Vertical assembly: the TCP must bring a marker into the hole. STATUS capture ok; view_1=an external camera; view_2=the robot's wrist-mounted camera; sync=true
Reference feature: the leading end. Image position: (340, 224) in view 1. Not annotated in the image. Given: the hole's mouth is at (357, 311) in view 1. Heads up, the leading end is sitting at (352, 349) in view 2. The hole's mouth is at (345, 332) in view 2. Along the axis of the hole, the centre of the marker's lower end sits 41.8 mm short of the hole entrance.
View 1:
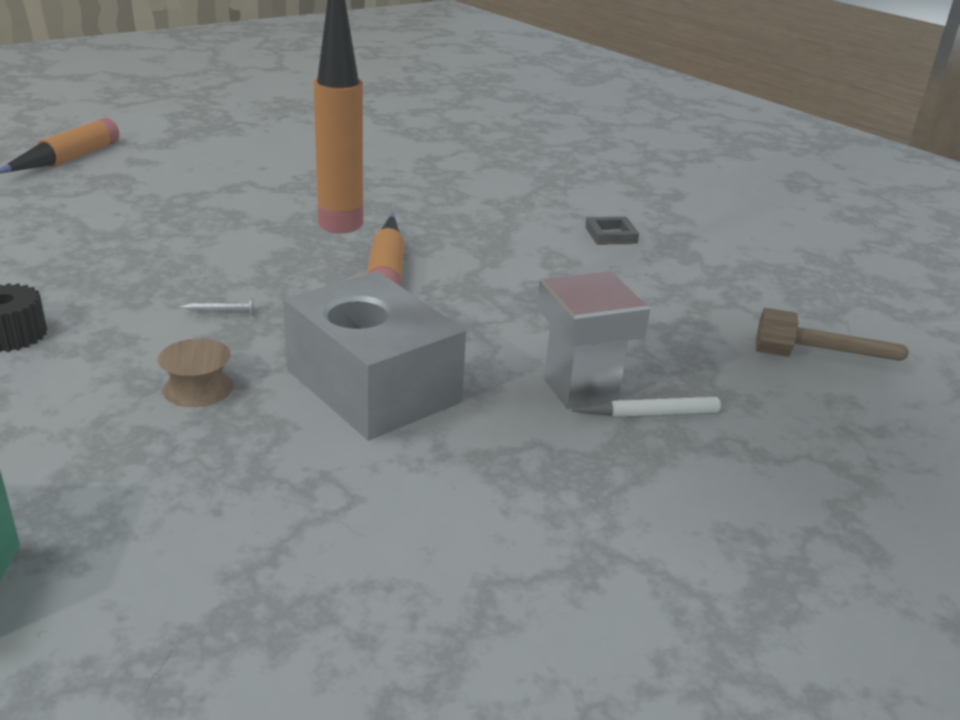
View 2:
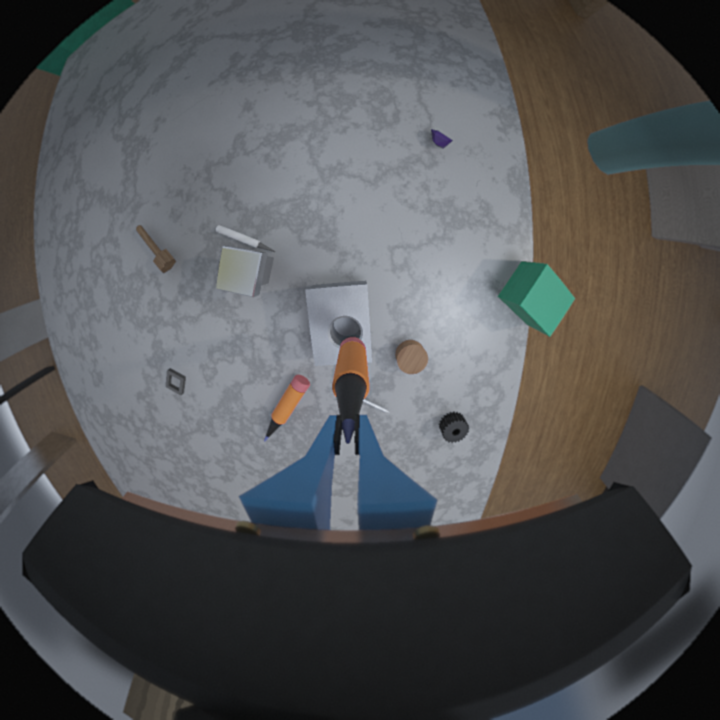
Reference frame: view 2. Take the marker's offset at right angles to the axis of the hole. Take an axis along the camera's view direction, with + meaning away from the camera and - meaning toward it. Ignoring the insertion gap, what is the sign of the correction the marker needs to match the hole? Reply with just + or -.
+

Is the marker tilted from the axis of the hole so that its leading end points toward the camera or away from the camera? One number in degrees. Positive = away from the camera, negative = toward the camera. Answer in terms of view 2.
1

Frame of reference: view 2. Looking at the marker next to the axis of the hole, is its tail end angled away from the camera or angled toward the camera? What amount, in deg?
toward, 1°

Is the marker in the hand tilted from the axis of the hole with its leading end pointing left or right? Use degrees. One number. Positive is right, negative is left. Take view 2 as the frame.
0
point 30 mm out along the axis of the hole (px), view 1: (357, 247)
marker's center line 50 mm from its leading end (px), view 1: (338, 101)
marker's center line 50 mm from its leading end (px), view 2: (351, 381)
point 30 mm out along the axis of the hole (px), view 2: (342, 344)
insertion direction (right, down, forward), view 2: [0.00, -0.37, 0.93]
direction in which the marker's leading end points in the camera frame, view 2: [-0.01, -0.35, 0.94]
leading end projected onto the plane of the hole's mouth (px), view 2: (354, 332)
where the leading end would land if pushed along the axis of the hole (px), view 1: (342, 316)
